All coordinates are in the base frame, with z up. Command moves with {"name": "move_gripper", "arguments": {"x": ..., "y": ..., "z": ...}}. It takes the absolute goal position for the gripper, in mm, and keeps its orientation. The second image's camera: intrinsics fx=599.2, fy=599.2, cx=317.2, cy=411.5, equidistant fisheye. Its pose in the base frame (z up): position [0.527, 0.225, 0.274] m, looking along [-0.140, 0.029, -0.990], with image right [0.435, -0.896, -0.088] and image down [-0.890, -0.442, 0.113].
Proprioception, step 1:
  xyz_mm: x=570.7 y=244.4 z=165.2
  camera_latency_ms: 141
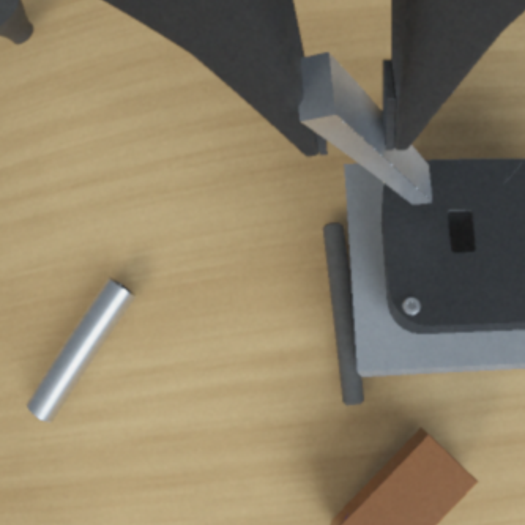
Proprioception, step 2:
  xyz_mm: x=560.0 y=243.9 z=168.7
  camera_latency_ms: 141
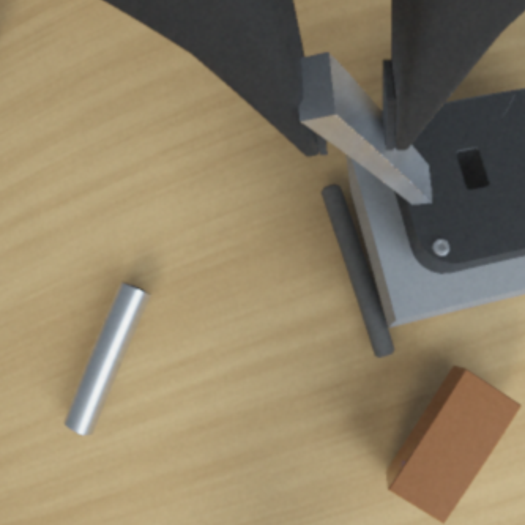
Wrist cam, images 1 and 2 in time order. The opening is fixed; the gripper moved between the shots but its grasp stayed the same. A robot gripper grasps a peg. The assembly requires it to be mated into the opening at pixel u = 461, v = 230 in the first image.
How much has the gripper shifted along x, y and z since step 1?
x=-10.7 y=-0.5 z=3.5

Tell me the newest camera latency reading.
141 ms

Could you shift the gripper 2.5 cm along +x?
{"name": "move_gripper", "arguments": {"x": 585.0, "y": 243.9, "z": 168.7}}
